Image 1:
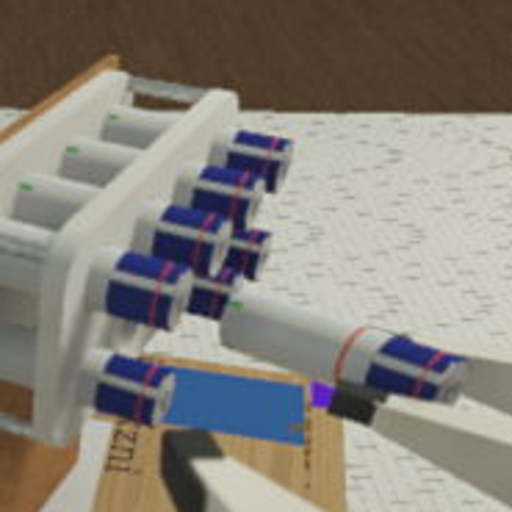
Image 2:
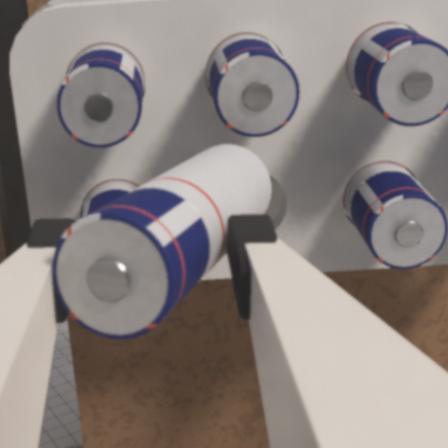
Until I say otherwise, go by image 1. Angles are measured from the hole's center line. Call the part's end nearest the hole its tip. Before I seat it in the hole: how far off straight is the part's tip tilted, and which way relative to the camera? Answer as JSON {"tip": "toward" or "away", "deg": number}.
{"tip": "away", "deg": 20}
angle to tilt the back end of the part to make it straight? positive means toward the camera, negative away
-20°
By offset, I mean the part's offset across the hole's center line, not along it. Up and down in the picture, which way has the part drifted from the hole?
Up
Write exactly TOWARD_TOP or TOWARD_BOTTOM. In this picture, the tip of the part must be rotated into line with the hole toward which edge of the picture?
TOWARD_BOTTOM
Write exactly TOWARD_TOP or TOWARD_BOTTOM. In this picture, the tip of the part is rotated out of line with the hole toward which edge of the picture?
TOWARD_TOP
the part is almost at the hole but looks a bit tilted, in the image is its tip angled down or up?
its tip is angled up.
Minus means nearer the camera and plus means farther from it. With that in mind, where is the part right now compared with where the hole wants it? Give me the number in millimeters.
-15.3 mm
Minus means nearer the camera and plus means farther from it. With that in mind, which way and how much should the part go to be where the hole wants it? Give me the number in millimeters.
+15.3 mm
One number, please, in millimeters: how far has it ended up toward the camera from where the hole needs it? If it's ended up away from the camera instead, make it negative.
+15.3 mm
